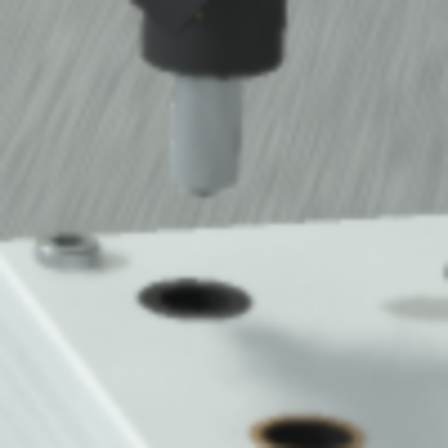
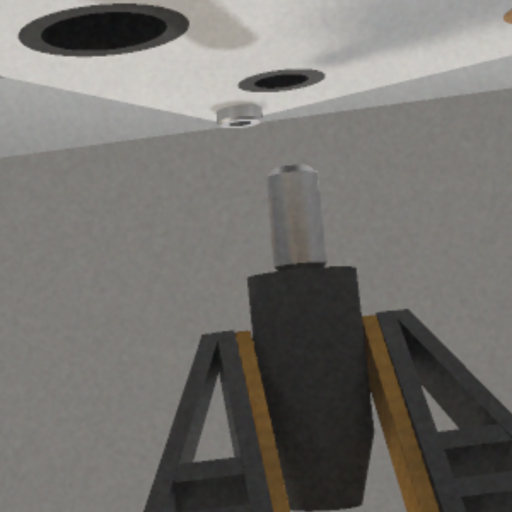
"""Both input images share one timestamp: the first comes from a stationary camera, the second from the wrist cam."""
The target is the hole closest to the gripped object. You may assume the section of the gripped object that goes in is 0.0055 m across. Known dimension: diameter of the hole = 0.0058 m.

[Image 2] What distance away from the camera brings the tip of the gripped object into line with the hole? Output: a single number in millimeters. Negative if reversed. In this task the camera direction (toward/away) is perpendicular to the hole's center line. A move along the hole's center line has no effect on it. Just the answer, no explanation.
0.1

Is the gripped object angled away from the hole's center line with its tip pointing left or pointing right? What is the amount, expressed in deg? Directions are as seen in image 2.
0 degrees

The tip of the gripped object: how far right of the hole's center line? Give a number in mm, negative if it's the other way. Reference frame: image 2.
0.0

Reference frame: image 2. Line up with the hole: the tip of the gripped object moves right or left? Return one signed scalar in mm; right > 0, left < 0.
0.0
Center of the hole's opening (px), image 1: [194, 300]
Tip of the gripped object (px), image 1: [203, 188]
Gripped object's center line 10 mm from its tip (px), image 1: [211, 68]
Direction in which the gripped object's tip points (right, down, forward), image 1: [-0.09, 0.96, 0.25]
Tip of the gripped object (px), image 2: [290, 168]
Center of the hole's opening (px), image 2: [281, 80]
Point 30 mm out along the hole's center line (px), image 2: [310, 366]
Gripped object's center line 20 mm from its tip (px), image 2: [310, 361]
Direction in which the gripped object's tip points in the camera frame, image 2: [-0.08, -0.99, 0.15]
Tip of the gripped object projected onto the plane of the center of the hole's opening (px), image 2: [281, 80]
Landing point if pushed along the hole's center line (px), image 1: [196, 300]

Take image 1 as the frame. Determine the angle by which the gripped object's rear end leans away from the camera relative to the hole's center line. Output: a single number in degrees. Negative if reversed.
0
